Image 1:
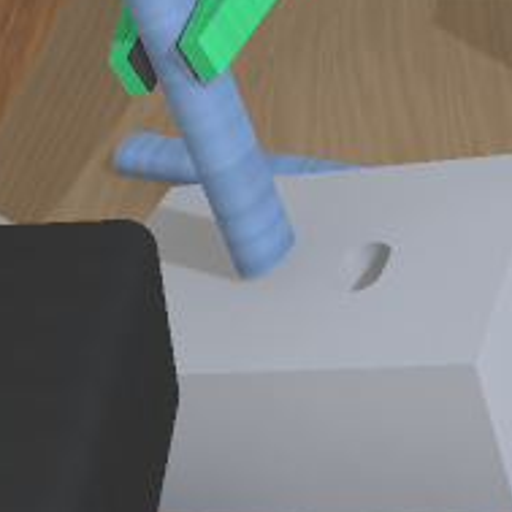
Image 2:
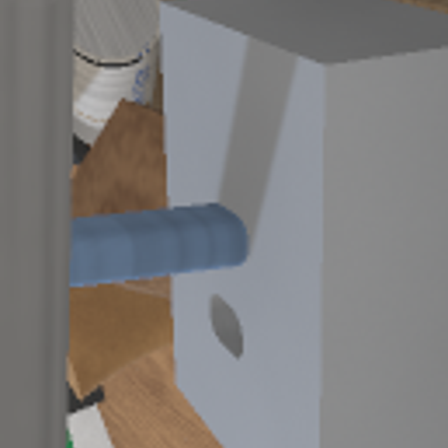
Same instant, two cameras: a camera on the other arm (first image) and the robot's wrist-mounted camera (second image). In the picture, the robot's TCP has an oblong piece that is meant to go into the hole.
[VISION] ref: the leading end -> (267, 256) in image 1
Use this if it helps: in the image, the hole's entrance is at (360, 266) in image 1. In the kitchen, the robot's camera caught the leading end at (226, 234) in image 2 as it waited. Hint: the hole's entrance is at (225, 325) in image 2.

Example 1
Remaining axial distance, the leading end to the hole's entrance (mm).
1 mm

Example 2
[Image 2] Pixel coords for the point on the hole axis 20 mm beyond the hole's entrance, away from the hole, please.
(94, 350)

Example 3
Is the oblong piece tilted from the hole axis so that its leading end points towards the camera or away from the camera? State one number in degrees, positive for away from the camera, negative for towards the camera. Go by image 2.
7

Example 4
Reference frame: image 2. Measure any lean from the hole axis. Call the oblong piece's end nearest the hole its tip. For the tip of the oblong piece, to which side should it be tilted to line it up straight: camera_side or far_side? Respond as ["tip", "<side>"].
["tip", "camera_side"]

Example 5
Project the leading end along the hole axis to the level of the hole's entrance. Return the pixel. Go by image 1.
(269, 261)

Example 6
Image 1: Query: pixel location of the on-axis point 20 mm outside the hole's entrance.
(320, 143)

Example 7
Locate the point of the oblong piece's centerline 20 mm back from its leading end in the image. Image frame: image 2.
(91, 250)

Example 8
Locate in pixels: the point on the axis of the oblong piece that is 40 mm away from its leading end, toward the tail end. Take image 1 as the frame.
(165, 3)

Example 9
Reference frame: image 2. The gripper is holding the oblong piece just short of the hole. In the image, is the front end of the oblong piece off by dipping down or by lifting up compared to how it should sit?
down

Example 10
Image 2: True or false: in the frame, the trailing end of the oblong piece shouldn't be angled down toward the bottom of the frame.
False

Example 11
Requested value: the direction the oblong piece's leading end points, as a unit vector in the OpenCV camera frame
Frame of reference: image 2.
[0.95, -0.10, 0.29]

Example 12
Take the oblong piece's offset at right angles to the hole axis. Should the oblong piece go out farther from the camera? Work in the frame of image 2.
Yes

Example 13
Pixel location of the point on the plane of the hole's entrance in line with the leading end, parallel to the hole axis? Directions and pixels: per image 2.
(232, 233)

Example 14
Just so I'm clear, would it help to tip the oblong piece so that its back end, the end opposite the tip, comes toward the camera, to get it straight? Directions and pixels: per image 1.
Yes

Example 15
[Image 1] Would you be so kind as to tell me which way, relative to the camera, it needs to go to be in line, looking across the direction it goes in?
Toward the camera

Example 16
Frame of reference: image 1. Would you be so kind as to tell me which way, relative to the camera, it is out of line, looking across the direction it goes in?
Away from the camera

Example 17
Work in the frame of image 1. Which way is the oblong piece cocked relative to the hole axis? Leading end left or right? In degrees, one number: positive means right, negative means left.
2
